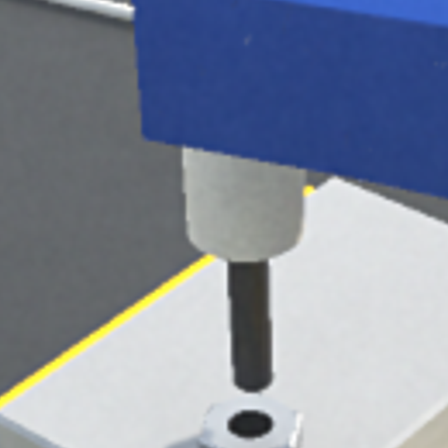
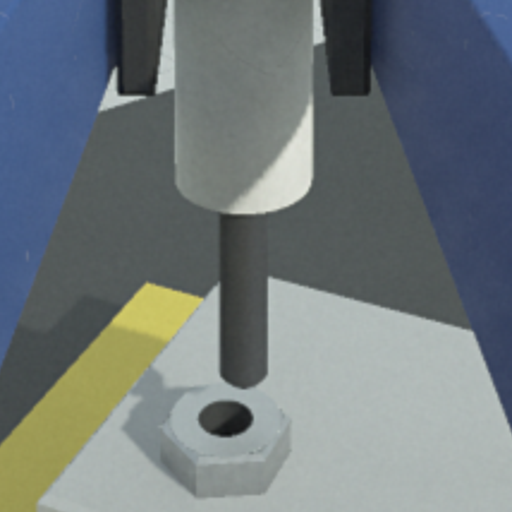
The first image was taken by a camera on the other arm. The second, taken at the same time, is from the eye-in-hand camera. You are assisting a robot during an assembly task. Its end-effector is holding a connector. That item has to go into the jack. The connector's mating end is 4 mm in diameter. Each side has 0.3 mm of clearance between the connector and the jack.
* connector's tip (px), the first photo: (253, 384)
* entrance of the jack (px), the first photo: (250, 424)
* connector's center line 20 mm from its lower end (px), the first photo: (245, 209)
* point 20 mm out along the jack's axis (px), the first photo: (243, 253)
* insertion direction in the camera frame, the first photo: [0.02, 0.72, 0.69]
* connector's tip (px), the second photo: (243, 377)
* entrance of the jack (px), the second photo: (225, 418)
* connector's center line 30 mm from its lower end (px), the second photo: (243, 36)
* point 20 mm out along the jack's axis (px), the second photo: (225, 198)
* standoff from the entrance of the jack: 4 mm
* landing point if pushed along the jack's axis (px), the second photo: (243, 418)
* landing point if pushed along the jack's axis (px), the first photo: (254, 415)

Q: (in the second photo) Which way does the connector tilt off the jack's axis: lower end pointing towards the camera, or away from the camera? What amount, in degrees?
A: 0.0°

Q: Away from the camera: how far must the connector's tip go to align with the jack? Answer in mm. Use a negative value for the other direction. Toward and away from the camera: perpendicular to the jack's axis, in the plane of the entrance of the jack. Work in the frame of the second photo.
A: 0
